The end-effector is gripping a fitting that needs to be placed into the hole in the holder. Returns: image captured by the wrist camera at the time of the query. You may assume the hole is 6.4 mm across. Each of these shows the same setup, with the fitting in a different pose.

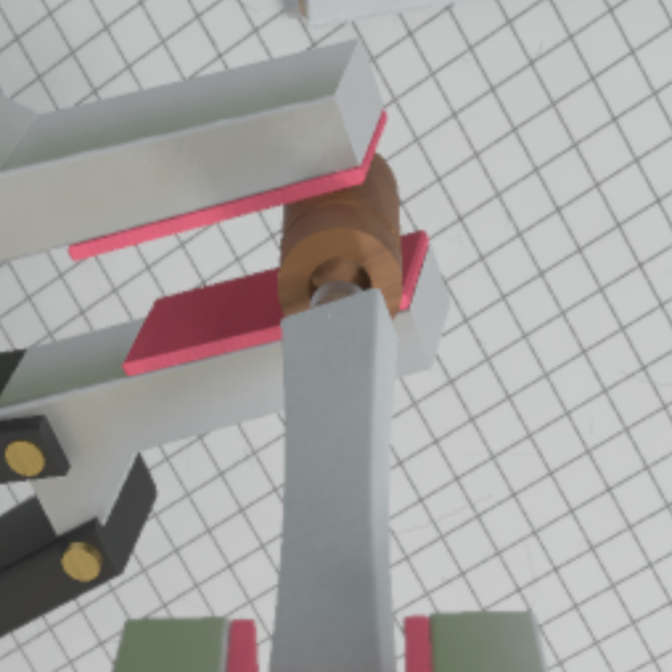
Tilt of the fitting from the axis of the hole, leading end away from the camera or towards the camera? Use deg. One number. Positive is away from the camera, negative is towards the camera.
0
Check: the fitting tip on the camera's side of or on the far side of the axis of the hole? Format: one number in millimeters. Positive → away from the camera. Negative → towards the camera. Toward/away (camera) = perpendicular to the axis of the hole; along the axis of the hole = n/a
0
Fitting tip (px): (339, 308)
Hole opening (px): (340, 288)
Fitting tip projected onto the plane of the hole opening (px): (340, 288)

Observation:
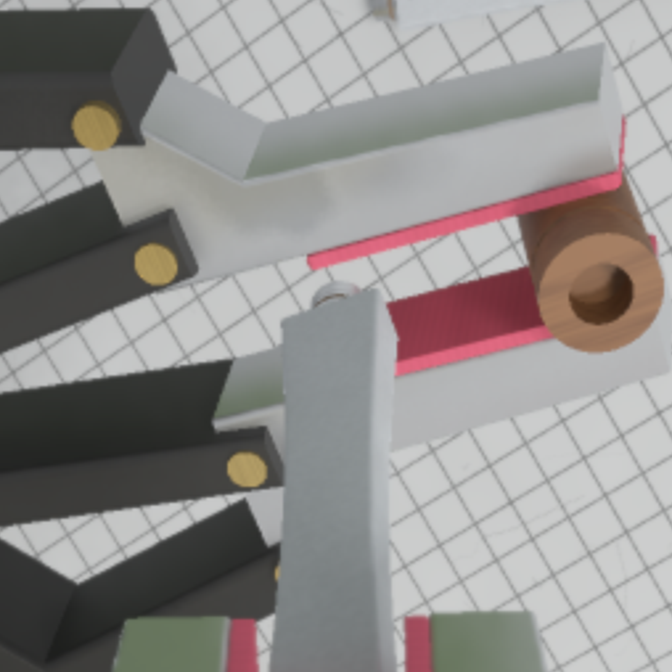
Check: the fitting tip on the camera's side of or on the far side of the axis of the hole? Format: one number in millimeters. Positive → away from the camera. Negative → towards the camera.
-5
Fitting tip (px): (339, 308)
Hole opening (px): (601, 294)
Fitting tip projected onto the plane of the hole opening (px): (339, 298)

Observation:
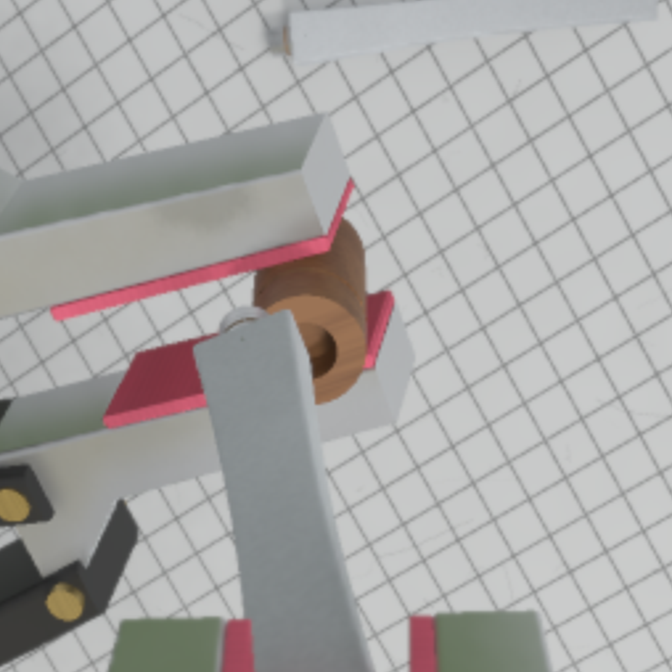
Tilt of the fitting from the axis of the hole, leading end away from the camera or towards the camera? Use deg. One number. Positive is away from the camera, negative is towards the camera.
3
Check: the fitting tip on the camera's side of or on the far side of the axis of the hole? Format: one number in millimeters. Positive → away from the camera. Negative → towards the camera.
-7
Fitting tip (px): (247, 332)
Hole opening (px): (307, 351)
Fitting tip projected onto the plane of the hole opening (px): (252, 286)

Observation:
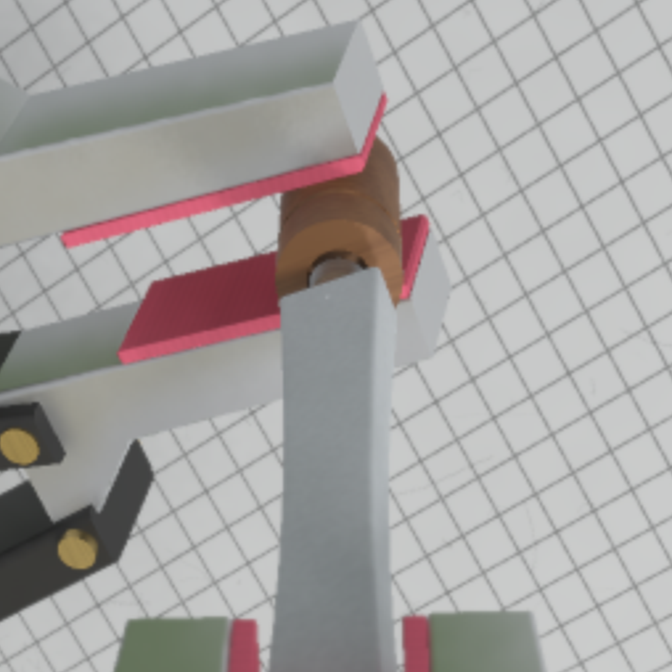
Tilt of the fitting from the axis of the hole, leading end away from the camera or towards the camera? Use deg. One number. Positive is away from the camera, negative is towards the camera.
0
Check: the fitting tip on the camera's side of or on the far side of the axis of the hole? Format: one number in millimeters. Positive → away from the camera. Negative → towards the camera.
0
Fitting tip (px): (338, 285)
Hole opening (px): (339, 281)
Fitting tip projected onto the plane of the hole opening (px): (339, 279)

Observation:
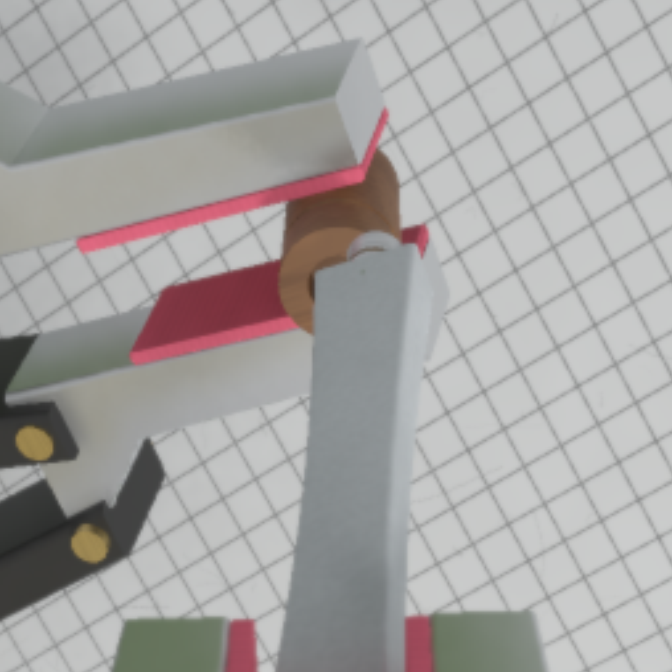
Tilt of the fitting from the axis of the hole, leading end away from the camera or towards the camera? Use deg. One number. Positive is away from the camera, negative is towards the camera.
-3
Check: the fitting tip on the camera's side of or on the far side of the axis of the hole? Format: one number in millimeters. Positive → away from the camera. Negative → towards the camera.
-8
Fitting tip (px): (376, 258)
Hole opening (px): (339, 285)
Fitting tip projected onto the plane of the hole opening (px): (377, 215)

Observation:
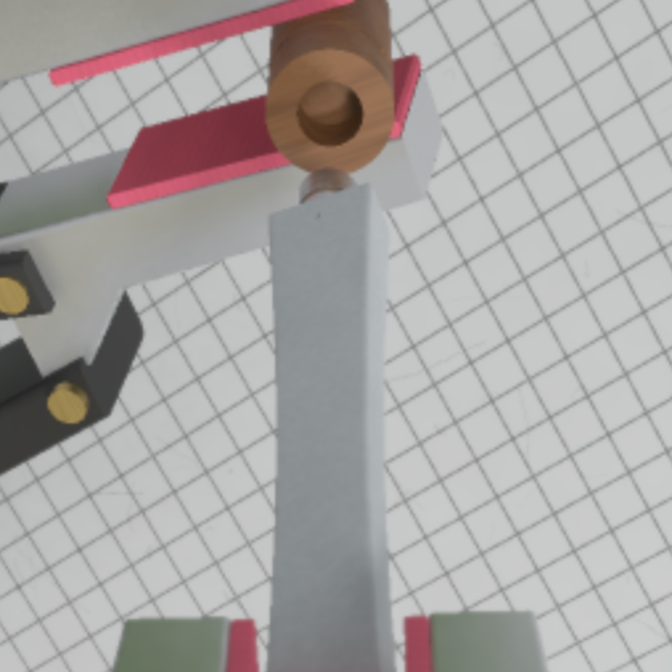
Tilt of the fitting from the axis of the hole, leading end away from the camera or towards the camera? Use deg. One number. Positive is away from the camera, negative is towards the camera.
-6
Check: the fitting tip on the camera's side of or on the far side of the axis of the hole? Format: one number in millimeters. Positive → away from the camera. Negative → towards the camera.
3
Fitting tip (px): (329, 195)
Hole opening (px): (330, 114)
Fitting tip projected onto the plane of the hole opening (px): (329, 141)

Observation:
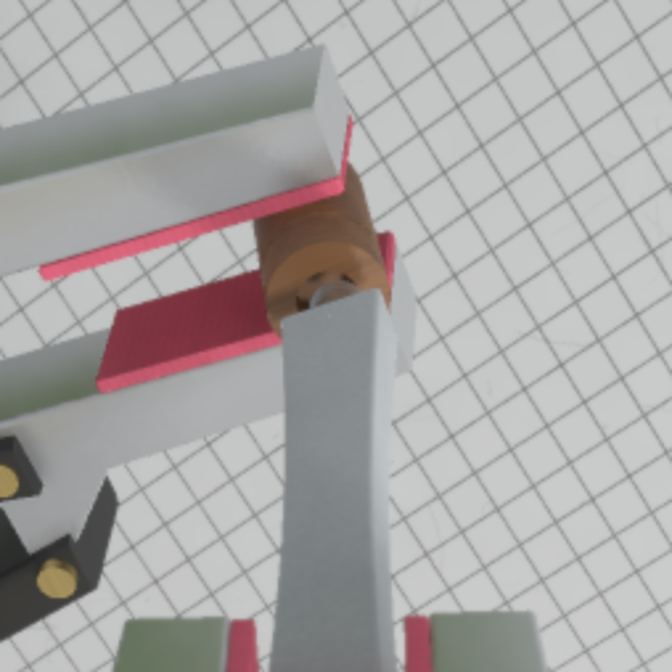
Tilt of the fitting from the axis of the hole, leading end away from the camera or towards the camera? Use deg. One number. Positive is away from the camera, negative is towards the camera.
3
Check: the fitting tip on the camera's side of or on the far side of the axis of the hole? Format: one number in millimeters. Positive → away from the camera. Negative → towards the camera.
-1
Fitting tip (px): (339, 308)
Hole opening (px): (328, 301)
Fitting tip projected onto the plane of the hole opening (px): (336, 292)
